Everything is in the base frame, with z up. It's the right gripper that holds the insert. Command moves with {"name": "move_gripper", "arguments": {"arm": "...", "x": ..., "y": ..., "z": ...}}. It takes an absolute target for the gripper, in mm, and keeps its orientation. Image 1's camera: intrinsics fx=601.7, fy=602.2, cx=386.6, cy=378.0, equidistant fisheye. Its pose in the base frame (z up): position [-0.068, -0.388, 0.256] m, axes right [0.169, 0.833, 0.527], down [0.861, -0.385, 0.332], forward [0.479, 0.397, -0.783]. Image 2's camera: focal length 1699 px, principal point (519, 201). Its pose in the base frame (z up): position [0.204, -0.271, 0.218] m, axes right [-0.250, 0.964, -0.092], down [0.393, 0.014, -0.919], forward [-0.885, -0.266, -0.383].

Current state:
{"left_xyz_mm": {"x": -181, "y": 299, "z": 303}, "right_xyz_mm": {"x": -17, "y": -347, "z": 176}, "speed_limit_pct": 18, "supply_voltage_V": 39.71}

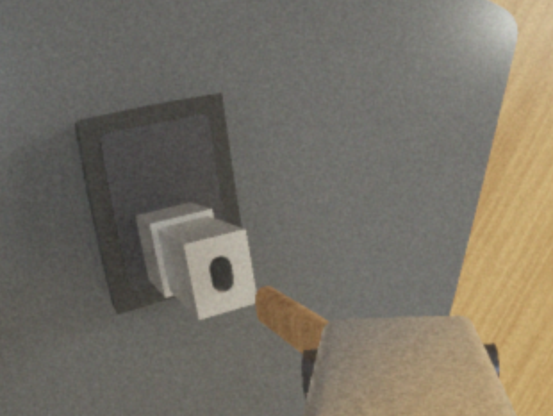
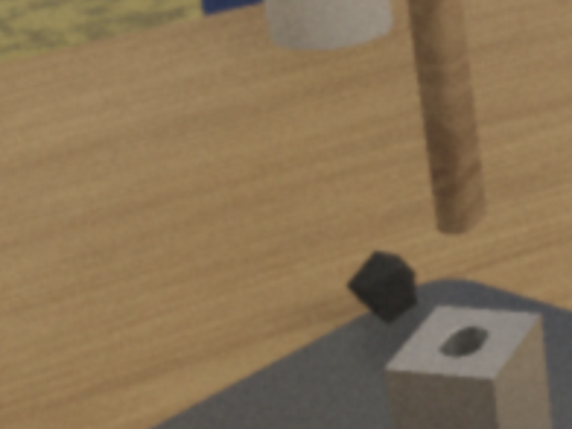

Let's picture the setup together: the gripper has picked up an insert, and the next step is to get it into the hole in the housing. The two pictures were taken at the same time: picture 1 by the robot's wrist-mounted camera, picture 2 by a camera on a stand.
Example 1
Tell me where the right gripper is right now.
{"x": -17, "y": -347, "z": 176}
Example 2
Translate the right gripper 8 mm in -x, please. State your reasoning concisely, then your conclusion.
Now at {"x": -17, "y": -347, "z": 176}
Move by {"x": -8, "y": 0, "z": 0}
x: -17 - 8 = -25
y: -347 + 0 = -347
z: 176 + 0 = 176
So: {"name": "move_gripper", "arguments": {"arm": "right", "x": -25, "y": -347, "z": 176}}
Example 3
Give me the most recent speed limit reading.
18%
